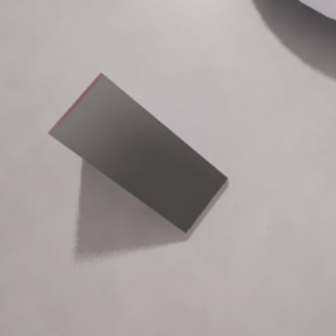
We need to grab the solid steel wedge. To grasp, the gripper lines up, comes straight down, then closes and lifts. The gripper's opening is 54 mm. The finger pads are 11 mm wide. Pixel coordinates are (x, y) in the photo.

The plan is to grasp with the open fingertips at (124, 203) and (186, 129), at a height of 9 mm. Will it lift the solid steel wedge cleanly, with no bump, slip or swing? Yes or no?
Yes
